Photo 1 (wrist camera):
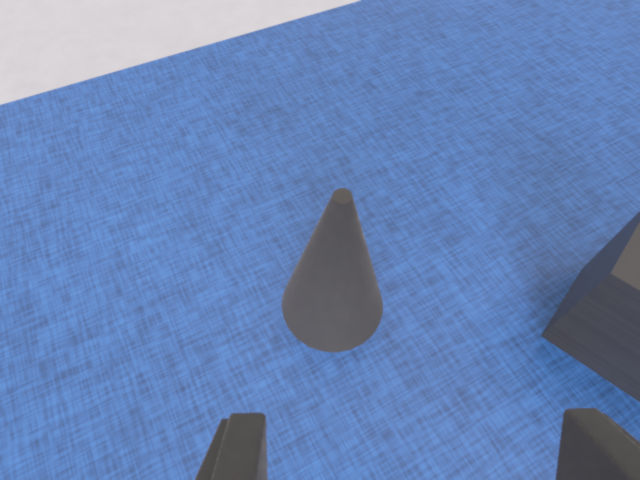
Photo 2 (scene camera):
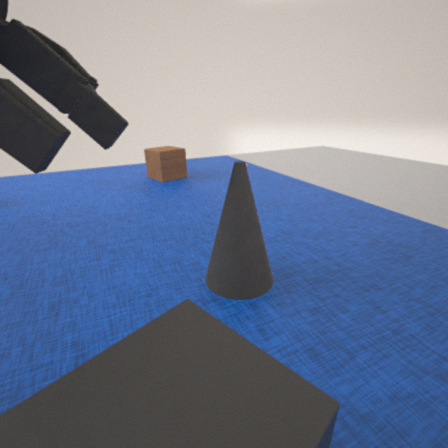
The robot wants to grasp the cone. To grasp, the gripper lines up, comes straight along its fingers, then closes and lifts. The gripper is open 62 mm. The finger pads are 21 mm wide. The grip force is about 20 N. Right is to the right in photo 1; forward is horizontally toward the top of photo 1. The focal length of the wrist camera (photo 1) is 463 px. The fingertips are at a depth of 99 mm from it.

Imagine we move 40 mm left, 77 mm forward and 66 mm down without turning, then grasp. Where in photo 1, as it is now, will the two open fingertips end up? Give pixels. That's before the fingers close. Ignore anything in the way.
(195, 283) and (342, 282)

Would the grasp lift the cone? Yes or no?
No

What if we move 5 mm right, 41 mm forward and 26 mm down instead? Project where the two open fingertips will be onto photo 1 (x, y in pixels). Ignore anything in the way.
(299, 328) and (499, 326)

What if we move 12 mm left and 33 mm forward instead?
(225, 317) and (471, 315)

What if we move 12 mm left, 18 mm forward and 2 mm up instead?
(219, 377) and (487, 373)

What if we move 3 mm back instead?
(266, 479) and (560, 474)
